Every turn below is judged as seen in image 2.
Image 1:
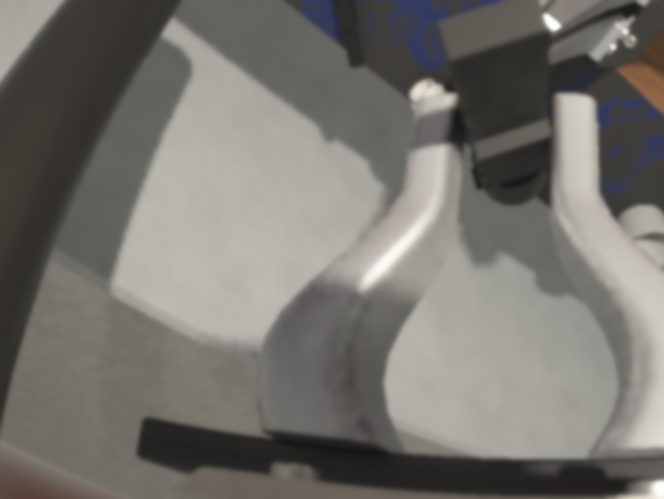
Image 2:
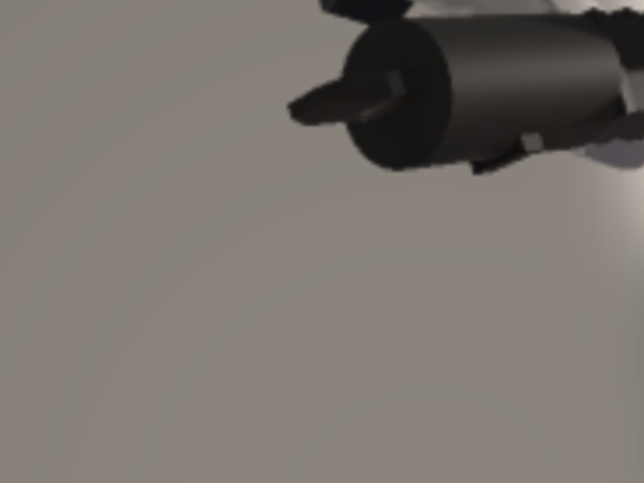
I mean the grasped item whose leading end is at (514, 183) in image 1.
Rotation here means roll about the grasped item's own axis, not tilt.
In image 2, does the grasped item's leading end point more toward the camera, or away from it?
toward

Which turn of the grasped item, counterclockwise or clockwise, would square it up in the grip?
counterclockwise

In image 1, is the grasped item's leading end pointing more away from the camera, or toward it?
away
